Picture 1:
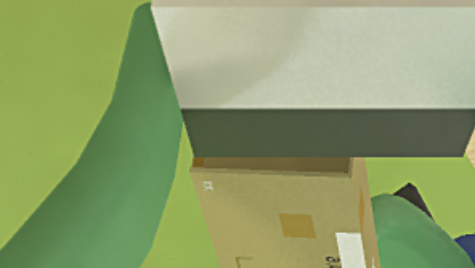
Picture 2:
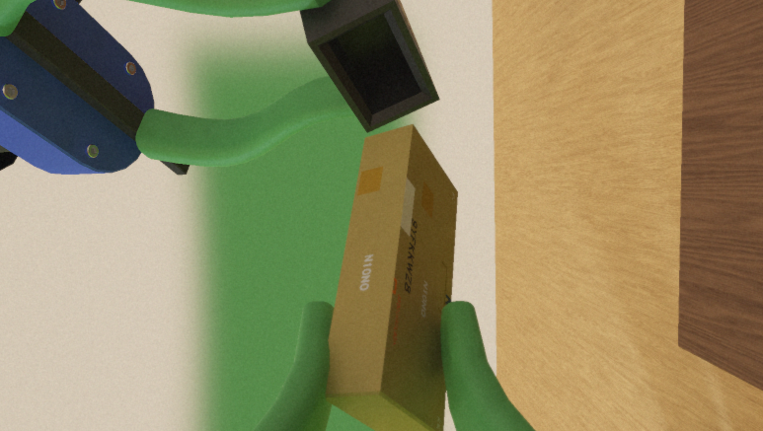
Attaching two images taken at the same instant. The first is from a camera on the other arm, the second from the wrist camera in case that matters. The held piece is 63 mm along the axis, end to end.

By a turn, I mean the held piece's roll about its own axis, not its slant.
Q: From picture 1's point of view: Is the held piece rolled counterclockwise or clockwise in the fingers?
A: Clockwise
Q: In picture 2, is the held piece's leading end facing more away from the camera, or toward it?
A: Away
